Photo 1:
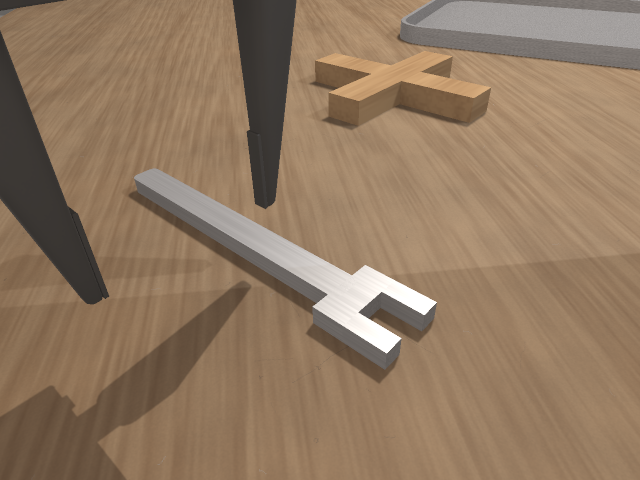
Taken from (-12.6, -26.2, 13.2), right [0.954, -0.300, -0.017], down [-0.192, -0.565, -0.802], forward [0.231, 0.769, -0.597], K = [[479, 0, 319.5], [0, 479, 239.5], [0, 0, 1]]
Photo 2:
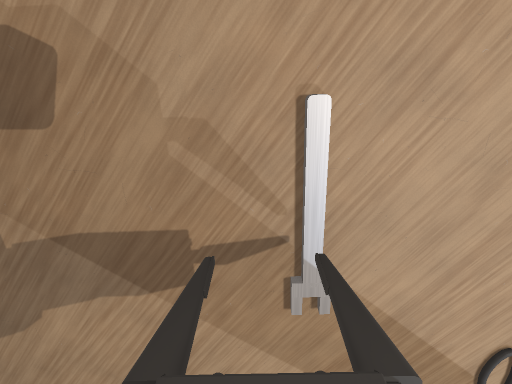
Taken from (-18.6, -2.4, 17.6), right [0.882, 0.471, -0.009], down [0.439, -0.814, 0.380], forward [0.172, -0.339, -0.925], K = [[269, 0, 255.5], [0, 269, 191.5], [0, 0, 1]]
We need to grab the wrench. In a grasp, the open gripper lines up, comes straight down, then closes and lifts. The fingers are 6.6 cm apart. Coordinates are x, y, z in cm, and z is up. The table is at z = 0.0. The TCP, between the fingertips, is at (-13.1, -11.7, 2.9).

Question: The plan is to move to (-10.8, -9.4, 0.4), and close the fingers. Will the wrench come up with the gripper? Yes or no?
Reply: Yes

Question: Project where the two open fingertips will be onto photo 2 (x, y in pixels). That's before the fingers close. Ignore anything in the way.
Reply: (262, 227) and (353, 224)

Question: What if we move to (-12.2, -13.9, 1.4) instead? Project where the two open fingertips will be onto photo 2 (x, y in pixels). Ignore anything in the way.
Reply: (217, 273) and (306, 271)

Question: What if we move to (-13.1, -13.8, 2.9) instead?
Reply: (202, 281) and (298, 279)

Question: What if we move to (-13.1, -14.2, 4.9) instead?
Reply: (193, 308) and (299, 305)
